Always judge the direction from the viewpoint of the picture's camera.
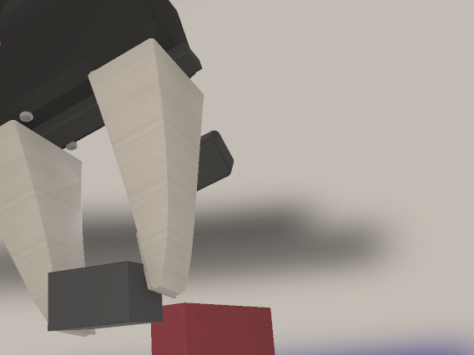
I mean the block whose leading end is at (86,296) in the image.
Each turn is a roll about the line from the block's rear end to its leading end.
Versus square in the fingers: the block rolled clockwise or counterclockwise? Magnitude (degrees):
Clockwise, 16 deg

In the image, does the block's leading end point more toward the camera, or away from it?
Toward
